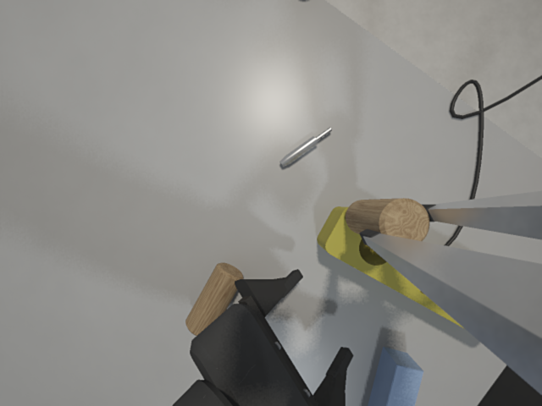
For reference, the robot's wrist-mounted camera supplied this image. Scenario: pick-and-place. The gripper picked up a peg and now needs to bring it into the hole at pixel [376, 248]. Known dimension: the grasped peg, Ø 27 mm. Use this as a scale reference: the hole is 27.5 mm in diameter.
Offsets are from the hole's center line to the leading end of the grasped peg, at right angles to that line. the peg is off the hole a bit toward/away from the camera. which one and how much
toward, 19 mm

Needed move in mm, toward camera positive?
-19 mm

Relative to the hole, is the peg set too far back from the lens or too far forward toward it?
Too far forward toward the lens, 19 mm.

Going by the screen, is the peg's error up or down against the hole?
The error is up on the screen.

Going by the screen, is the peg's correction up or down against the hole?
The correction is down on the screen.

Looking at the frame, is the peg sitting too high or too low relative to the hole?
Too high
